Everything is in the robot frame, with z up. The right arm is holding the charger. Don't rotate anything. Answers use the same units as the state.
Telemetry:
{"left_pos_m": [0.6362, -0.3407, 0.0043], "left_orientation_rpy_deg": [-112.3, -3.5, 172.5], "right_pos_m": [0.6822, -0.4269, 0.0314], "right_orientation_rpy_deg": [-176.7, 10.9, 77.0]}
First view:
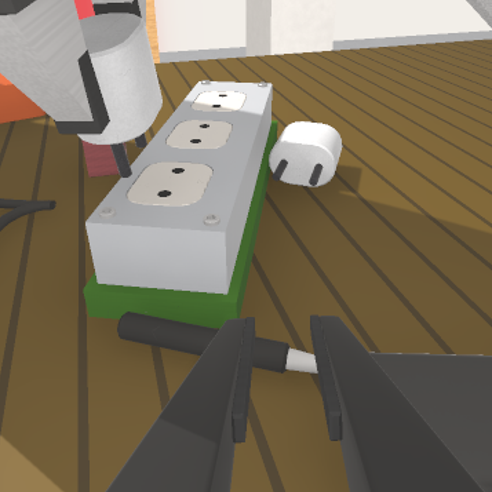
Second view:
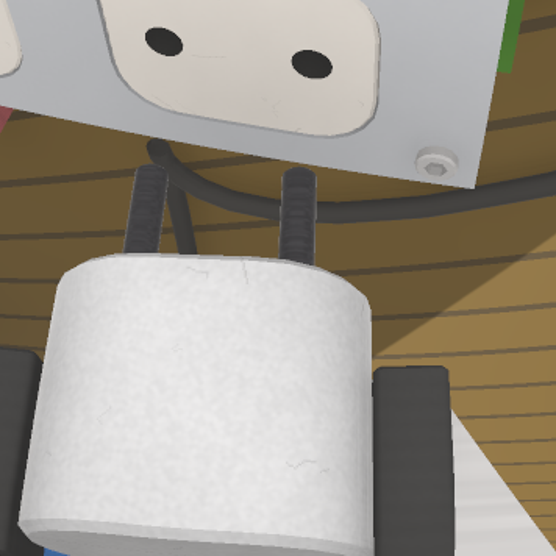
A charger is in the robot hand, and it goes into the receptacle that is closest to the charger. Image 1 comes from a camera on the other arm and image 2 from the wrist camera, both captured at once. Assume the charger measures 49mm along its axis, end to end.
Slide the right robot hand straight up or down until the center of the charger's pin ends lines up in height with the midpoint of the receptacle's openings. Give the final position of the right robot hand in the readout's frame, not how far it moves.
[0.6822, -0.4269, 0.0231]
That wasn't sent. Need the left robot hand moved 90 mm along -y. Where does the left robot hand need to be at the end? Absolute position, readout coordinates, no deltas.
[0.6362, -0.4307, 0.0043]
